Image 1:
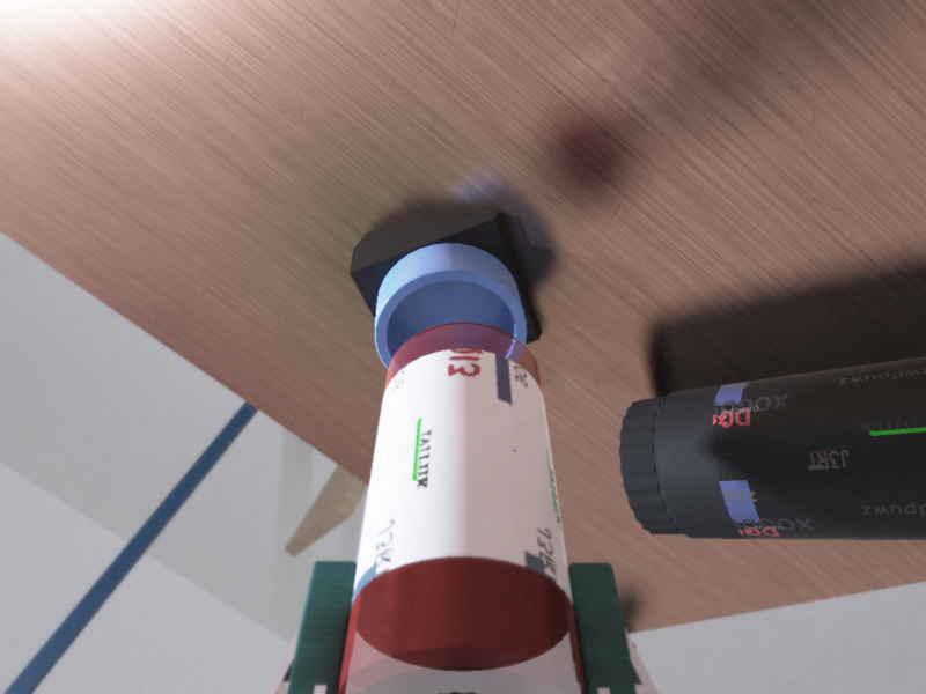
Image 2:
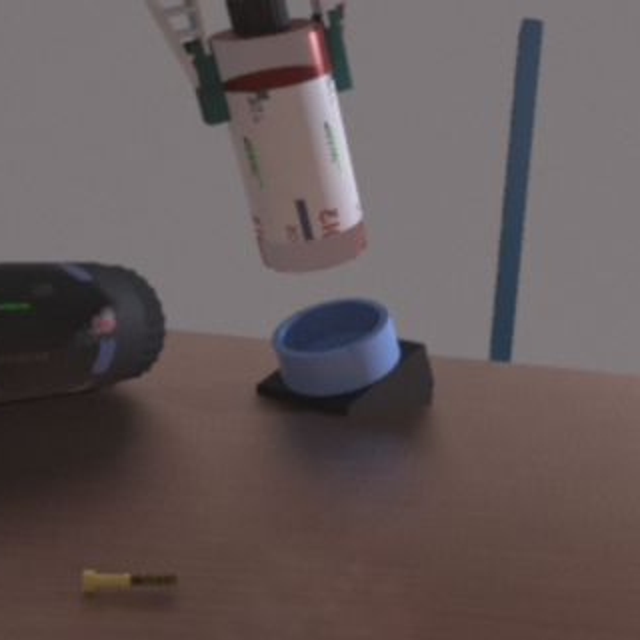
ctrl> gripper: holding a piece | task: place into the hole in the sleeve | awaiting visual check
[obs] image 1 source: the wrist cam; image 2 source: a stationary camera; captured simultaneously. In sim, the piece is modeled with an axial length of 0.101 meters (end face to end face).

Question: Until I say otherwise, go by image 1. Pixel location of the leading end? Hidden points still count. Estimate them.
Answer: (463, 379)
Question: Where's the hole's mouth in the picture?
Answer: (451, 337)
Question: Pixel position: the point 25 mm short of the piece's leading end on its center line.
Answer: (463, 444)
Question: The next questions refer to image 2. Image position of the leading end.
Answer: (316, 255)
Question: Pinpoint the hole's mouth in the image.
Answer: (330, 326)
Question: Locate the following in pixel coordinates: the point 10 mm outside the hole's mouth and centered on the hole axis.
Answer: (324, 306)
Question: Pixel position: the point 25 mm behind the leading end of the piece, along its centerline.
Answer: (302, 195)
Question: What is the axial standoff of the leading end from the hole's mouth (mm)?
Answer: 38.0
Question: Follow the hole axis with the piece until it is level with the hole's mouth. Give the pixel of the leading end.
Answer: (339, 335)
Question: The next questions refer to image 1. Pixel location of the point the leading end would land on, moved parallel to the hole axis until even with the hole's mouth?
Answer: (455, 309)
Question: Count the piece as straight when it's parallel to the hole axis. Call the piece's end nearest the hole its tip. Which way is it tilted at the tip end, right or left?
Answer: right
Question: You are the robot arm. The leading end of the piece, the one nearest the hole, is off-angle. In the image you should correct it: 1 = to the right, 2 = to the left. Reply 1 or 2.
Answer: 2
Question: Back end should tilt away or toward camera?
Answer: toward
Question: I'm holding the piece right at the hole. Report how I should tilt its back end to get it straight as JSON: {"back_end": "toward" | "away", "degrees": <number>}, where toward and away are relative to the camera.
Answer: {"back_end": "toward", "degrees": 3}
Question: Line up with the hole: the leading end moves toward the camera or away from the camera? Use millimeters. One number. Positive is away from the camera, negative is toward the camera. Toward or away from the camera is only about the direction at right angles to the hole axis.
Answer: 11.1
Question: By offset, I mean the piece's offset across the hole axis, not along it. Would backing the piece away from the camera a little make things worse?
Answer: No
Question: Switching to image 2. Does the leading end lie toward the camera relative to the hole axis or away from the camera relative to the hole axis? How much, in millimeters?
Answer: 11.0 mm toward
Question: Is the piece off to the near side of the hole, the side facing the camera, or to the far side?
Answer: near
